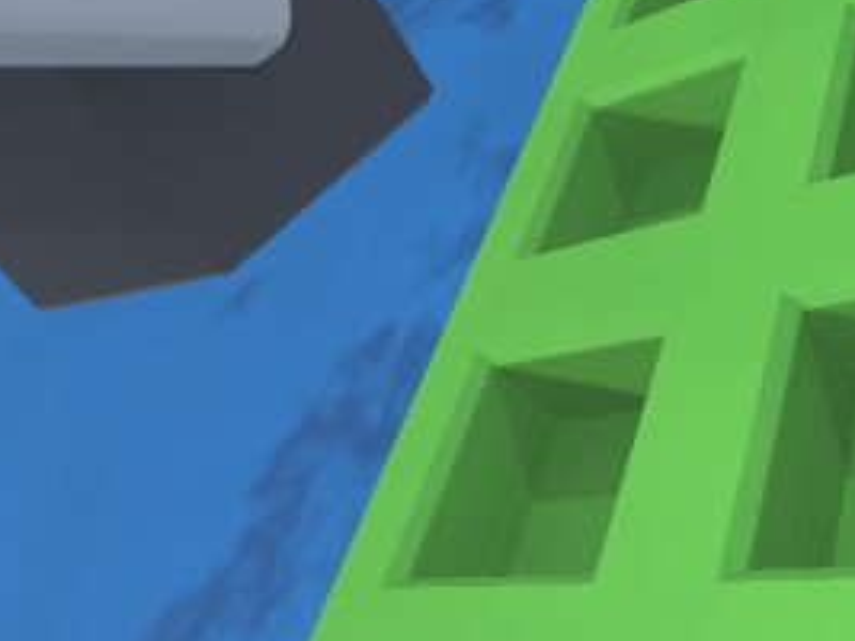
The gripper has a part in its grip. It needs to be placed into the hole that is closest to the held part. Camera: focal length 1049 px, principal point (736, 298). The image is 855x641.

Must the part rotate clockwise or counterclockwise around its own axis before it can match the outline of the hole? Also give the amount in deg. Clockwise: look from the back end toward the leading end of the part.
2° counterclockwise
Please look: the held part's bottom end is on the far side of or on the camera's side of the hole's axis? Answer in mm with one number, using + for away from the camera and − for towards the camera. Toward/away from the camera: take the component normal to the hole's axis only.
-6.3
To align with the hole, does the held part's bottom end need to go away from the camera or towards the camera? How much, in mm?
6.3 mm away
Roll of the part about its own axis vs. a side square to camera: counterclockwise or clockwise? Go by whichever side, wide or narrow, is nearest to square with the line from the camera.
Counterclockwise
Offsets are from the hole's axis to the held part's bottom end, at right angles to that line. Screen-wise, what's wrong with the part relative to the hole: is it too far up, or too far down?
It's too far up on the screen.
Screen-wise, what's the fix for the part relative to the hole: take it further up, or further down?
Take it further down on the screen.
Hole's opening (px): (526, 449)
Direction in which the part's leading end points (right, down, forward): [0.40, 0.78, 0.48]
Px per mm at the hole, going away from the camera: 4.9
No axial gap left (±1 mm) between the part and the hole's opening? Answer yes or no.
No
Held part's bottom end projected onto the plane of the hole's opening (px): (568, 447)
